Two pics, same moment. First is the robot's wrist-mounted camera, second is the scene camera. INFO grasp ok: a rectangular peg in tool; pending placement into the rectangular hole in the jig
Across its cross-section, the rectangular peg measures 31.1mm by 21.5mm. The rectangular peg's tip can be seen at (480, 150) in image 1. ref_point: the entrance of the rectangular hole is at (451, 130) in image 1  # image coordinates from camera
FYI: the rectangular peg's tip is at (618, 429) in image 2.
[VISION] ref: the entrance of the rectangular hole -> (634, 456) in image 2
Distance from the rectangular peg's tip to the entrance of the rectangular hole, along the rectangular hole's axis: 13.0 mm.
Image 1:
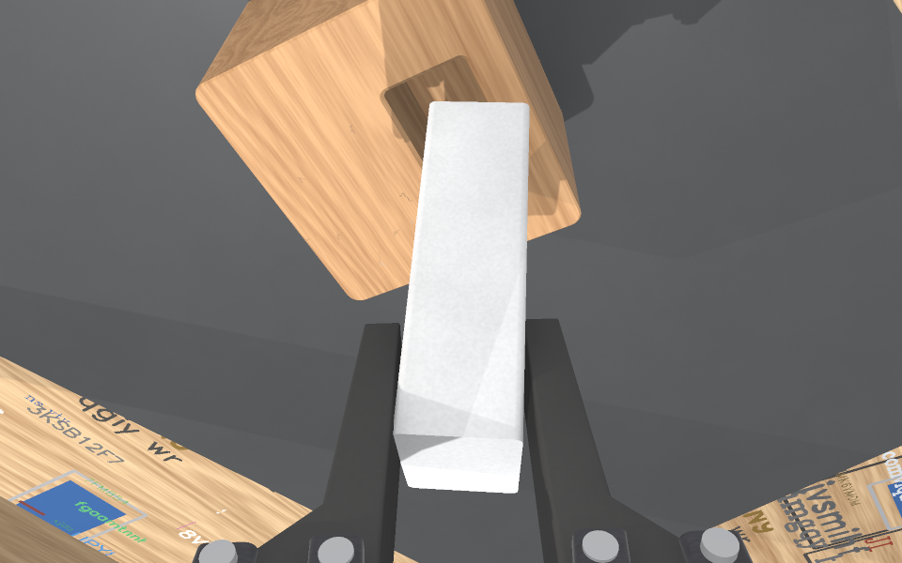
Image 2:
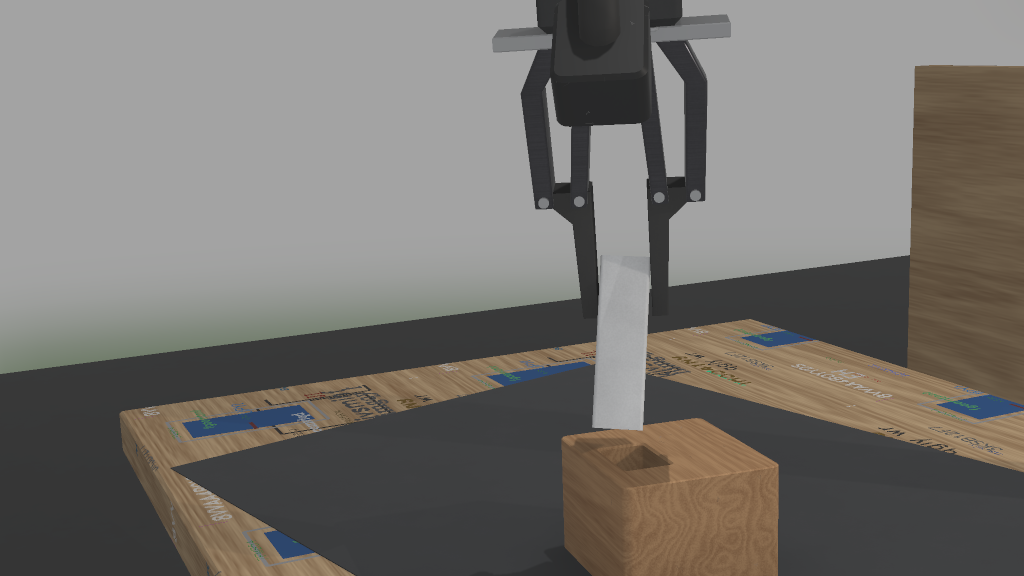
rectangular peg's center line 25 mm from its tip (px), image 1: (474, 240)
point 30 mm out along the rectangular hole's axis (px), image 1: (449, 200)
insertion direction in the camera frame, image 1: [0.02, -0.66, 0.75]
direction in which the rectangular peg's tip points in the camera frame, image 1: [0.07, -0.85, 0.52]
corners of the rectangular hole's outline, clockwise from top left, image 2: (597, 449), (642, 442), (672, 463), (625, 470)
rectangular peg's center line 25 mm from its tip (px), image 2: (620, 371)
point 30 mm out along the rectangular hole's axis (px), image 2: (633, 390)
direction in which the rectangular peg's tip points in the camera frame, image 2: [-0.06, 0.99, -0.10]
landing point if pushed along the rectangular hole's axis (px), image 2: (618, 457)
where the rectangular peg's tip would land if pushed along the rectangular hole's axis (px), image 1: (479, 122)

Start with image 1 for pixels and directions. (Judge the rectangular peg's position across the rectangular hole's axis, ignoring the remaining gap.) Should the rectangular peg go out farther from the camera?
Yes

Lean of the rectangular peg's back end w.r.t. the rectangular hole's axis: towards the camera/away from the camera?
away

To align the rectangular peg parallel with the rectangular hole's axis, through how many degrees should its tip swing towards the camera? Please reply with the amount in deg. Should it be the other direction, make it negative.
-18

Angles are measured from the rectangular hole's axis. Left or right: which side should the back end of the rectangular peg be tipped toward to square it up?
Right

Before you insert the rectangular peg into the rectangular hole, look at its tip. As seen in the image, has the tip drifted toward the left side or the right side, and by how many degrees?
The right side, 3 degrees

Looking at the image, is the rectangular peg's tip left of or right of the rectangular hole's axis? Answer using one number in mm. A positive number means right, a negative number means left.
7

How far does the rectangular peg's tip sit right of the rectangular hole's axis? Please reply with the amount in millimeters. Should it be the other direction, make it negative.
7

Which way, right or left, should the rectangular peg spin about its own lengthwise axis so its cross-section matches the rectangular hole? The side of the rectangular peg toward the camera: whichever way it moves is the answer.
left

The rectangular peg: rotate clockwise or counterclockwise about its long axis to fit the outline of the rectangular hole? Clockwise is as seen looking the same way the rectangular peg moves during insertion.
counterclockwise

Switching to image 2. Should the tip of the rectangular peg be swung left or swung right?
It should be swung right.

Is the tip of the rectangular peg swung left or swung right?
It's swung left.

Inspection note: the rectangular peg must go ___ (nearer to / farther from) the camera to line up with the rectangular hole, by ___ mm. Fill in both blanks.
Farther from, 2 mm

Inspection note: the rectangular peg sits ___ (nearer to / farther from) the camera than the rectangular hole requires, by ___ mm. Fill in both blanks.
Nearer to, 2 mm
